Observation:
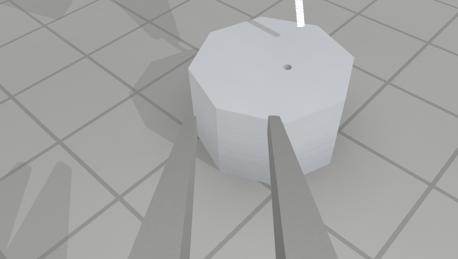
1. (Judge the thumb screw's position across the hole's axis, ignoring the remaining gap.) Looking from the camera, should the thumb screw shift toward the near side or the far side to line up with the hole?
Near side
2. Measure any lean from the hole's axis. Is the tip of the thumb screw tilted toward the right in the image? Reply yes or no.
yes
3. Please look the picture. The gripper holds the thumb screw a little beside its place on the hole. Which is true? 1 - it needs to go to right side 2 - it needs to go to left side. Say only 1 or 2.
2
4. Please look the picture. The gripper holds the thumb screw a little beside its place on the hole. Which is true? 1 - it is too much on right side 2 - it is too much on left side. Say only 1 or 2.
1
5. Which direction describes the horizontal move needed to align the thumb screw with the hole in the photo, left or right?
Left
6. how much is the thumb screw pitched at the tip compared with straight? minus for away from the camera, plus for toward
+17°
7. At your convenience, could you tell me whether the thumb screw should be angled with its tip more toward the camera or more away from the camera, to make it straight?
Away
